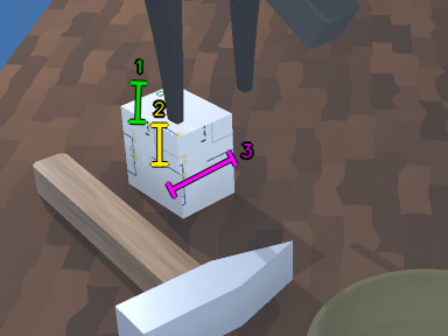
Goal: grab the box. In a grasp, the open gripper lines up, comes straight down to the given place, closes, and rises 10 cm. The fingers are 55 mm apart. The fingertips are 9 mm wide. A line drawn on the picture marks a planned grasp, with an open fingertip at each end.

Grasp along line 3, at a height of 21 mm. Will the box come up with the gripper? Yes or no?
Yes
